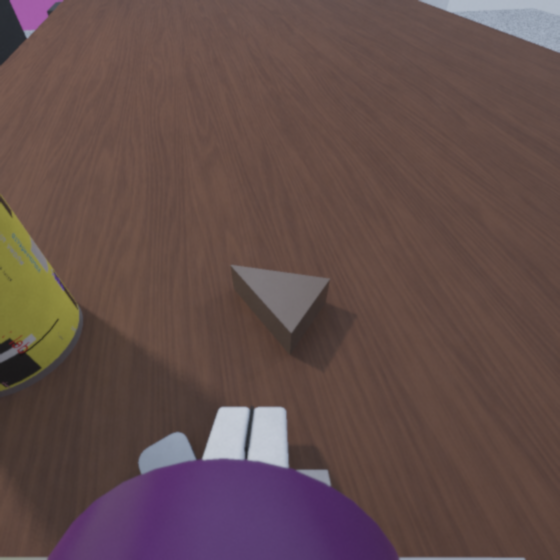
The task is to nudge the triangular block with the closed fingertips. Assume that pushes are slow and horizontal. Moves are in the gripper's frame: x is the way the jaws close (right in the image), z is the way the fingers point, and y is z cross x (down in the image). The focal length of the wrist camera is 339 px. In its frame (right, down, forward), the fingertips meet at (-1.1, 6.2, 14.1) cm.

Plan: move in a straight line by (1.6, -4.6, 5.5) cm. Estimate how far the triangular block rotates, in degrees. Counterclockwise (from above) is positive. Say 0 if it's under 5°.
41
